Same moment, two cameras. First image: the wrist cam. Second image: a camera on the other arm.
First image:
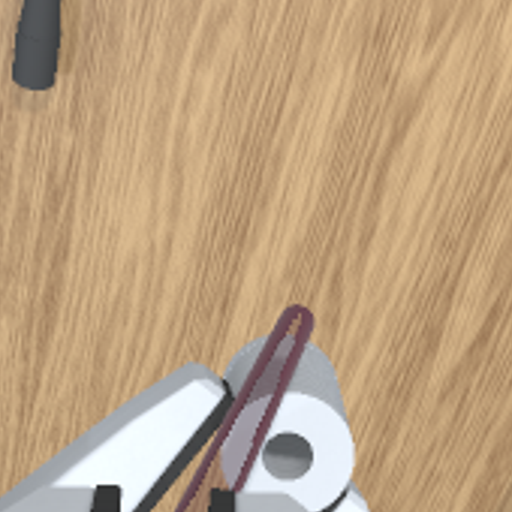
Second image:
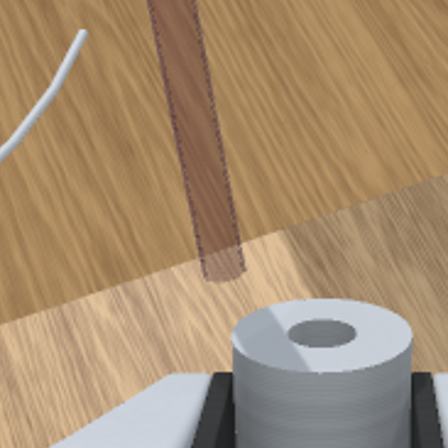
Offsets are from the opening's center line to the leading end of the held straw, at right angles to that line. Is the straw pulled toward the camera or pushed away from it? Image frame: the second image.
pushed

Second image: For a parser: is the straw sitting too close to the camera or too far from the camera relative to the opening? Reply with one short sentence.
It is too far from the camera.

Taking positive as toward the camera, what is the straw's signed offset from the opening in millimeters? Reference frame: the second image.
-17.4 mm

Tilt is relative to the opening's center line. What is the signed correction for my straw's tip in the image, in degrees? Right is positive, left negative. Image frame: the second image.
-7°

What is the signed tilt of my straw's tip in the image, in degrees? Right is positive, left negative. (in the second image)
7°

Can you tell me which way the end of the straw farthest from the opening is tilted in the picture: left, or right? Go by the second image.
Left

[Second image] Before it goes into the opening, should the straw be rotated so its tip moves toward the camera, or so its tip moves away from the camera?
It should be rotated so its tip moves toward the camera.

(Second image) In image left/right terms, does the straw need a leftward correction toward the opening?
No

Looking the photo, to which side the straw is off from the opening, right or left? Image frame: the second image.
Left
